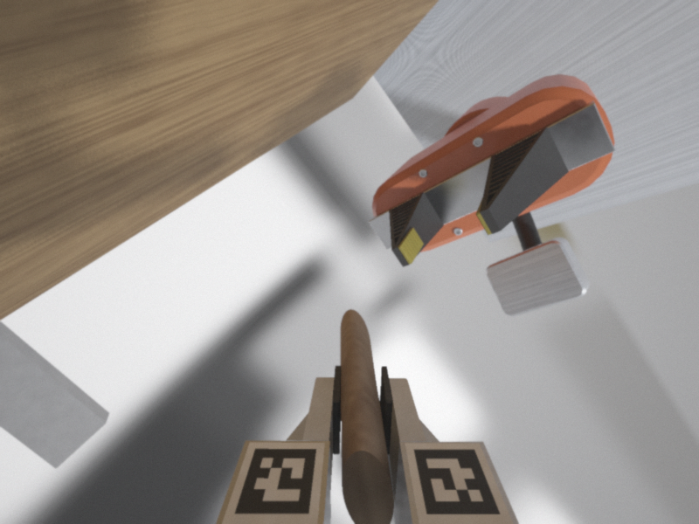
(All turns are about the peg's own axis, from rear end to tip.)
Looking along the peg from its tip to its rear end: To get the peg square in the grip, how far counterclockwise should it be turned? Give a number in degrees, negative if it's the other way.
9

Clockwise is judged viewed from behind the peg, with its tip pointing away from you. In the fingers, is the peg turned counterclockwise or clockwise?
counterclockwise

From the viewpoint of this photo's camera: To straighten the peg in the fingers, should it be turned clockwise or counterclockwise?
clockwise
